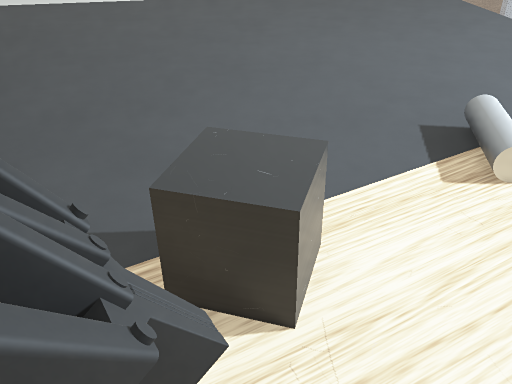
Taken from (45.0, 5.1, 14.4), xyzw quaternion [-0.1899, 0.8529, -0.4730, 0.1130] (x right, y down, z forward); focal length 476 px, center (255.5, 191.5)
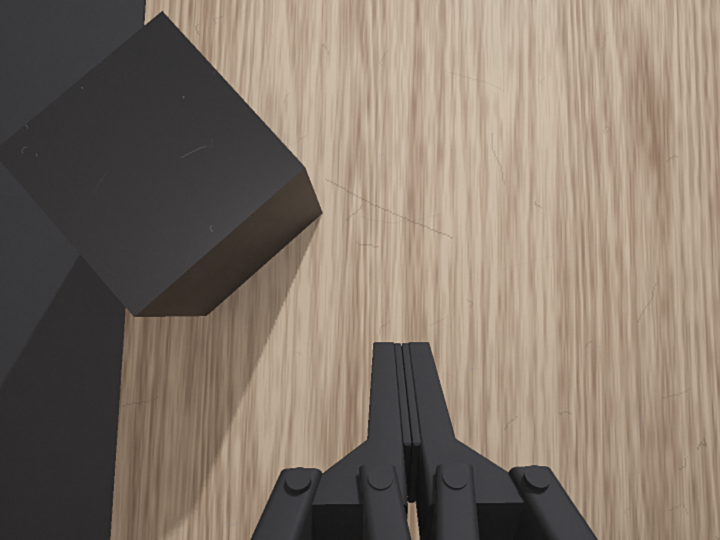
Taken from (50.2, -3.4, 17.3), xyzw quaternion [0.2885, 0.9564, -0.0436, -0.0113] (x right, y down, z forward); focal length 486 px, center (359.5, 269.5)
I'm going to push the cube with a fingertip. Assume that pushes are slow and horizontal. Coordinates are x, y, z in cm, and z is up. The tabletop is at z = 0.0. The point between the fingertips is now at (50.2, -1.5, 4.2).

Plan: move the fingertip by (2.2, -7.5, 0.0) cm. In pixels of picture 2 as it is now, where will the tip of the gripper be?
(183, 187)

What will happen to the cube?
It slides along with almost no turn.
